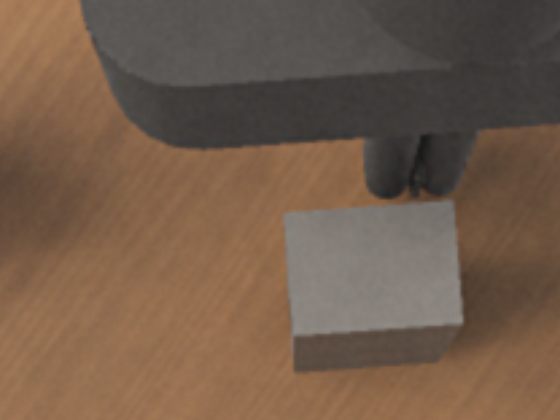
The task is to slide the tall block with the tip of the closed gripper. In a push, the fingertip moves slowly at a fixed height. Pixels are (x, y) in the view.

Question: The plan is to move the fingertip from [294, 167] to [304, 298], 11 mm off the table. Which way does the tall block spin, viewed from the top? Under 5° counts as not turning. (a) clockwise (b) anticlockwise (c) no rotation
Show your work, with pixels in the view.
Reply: In the view, it goes mostly down.
The center of mass is at [367, 293]. Projected to the push's height, it's at [363, 309].
The push's line passes left of the center of mass.
Pushing down, left of the center of mass, turns it counterclockwise.
Answer: b
